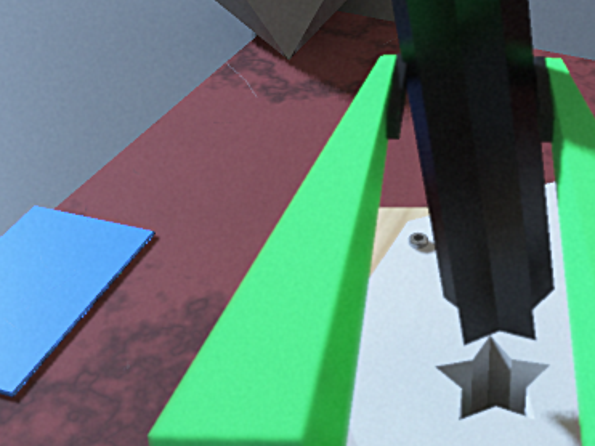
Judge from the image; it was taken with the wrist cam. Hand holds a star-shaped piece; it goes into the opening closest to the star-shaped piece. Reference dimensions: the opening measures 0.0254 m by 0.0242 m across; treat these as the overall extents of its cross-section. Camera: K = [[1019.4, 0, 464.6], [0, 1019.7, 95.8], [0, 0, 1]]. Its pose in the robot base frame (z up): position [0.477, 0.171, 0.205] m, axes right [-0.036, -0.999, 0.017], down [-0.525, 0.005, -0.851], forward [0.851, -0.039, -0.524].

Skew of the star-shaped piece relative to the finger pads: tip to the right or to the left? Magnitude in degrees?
7.2° right

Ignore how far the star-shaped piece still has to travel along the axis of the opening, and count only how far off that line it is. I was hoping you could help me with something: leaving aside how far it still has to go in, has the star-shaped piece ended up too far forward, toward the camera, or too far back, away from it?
back

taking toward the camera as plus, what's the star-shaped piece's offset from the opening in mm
-6.3 mm

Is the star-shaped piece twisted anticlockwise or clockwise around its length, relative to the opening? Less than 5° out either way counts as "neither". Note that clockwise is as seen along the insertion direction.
neither

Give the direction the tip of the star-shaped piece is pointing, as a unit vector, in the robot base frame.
[0.03, -0.13, -0.99]

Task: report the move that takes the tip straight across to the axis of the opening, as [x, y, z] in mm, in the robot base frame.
[-6.2, 1.2, 0.0]

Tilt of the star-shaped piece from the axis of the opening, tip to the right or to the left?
Right

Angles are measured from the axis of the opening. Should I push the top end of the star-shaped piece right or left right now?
Right

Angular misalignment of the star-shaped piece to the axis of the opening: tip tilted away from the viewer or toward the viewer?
Away

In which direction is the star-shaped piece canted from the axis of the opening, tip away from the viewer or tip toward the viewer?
Away

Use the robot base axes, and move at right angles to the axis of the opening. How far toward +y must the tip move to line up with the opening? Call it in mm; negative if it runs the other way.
1.2
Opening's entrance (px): (493, 379)
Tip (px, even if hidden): (499, 310)
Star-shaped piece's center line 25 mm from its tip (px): (487, 221)
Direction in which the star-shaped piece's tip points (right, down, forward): [0.11, 0.83, 0.55]
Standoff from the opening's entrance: 14.1 mm
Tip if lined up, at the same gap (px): (495, 332)
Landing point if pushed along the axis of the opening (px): (497, 358)
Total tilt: 7.8°
